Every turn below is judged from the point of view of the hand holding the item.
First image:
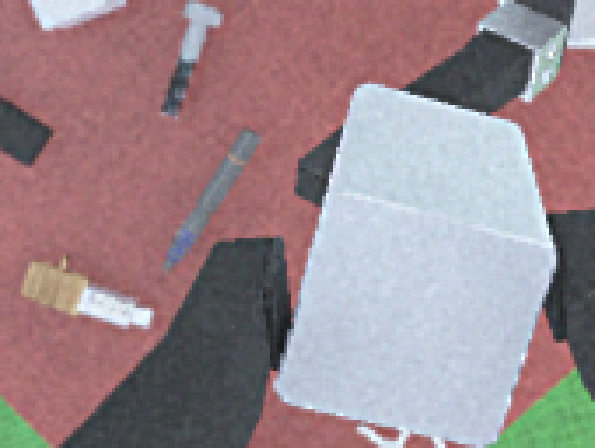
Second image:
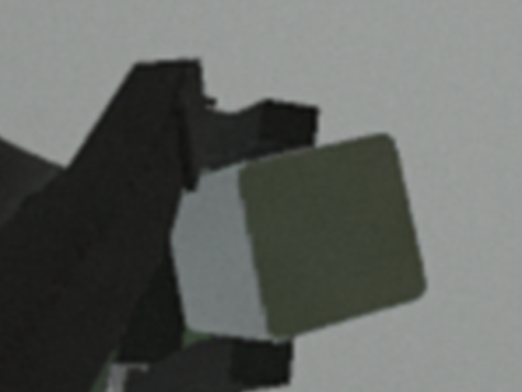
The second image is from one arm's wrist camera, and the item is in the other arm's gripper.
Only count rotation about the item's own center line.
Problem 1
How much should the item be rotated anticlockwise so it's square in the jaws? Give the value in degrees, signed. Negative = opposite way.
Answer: 20

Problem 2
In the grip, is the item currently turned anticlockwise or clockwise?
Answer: Clockwise
